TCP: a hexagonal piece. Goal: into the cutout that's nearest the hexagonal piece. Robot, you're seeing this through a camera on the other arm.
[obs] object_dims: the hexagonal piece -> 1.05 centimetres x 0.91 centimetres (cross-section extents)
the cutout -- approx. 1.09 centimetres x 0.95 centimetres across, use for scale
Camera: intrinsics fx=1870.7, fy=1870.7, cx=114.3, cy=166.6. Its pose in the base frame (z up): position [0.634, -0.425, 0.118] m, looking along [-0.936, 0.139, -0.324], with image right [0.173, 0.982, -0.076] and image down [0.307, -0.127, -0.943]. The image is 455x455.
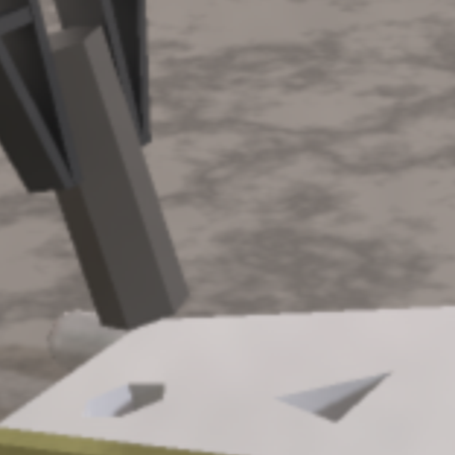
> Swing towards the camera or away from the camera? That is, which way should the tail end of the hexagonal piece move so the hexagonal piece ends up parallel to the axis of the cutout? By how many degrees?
Away, 4°

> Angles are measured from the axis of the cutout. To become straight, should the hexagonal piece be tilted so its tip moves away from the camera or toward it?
It should be tilted so its tip moves toward the camera.

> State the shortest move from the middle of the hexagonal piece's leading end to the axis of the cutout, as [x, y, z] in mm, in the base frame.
[-4.4, -4.5, -1.4]

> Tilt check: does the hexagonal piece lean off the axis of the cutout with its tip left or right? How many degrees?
Right, 4°

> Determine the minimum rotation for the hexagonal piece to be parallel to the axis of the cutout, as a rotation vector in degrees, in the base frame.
[-4, -4, -1]

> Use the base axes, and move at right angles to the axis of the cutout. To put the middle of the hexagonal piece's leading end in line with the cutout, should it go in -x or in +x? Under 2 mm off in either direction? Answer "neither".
-x

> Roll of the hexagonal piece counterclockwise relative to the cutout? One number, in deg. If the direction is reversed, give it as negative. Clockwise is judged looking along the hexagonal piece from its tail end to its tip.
-18

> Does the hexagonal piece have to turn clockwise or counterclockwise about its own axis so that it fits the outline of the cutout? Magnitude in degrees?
Counterclockwise, 18°

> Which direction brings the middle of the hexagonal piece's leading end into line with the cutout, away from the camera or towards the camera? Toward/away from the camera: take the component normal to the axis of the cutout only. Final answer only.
Away

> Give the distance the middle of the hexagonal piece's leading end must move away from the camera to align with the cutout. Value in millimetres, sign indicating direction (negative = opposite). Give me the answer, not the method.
4.1

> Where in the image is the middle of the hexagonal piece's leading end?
(145, 310)

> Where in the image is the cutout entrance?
(124, 400)

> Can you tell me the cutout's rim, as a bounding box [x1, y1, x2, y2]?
[82, 383, 165, 417]

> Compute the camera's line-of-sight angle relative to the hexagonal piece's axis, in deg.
70°

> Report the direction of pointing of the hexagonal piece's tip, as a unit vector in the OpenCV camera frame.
[0.31, 0.91, 0.27]

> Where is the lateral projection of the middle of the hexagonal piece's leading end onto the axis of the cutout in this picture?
(100, 312)
